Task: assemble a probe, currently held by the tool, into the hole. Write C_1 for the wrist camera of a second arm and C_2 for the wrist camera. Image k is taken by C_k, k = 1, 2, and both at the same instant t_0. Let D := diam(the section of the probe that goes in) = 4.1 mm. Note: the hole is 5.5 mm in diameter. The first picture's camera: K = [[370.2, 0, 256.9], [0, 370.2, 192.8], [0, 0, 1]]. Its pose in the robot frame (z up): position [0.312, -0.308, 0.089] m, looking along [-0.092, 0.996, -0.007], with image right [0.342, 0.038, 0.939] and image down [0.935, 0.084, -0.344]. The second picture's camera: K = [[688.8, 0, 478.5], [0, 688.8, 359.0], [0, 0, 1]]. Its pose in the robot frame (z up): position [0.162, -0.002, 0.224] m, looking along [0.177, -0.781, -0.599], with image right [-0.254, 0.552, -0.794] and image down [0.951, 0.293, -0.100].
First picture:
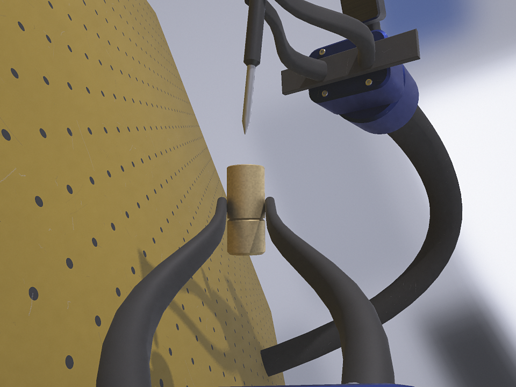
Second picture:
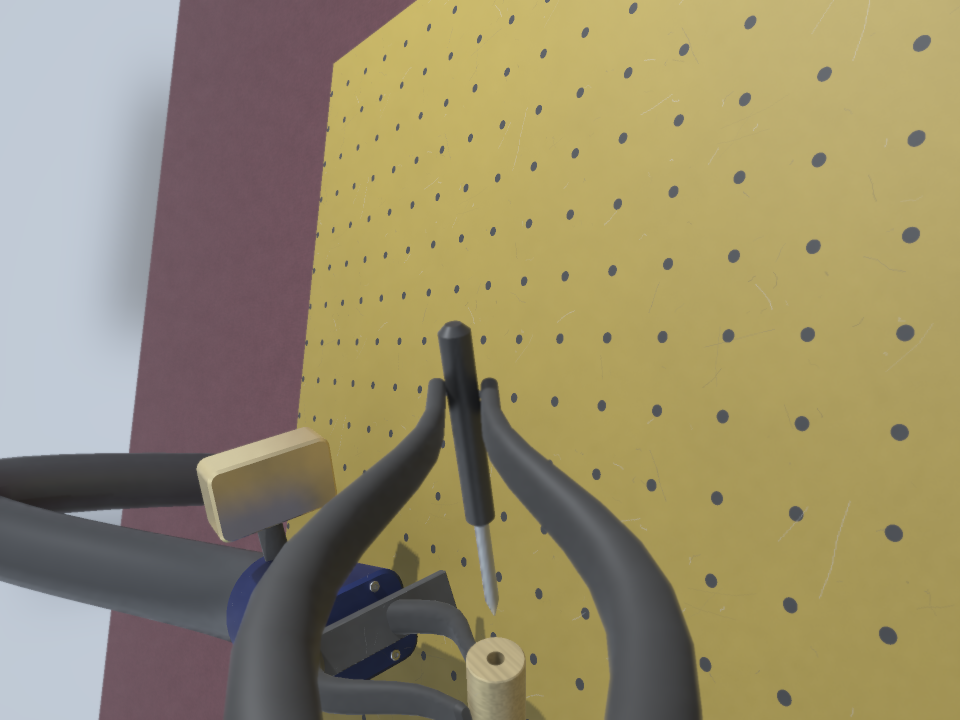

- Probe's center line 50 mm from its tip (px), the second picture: [473, 471]
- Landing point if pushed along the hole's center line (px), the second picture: [495, 656]
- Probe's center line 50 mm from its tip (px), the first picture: [254, 33]
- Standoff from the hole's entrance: 15.8 mm
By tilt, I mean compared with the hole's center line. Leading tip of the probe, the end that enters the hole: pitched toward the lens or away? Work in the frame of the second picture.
Away
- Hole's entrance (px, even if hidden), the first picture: [245, 167]
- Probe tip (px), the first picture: [244, 134]
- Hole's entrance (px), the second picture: [495, 658]
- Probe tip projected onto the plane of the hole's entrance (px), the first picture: [245, 166]
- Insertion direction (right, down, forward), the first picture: [0.01, 1.00, -0.08]
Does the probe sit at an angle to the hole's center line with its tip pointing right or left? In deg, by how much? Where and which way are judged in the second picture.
Right, 5 deg
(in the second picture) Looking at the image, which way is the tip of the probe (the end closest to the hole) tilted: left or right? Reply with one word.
right
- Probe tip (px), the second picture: [494, 615]
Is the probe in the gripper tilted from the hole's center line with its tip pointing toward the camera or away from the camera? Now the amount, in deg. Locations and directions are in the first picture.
Away, 1 deg
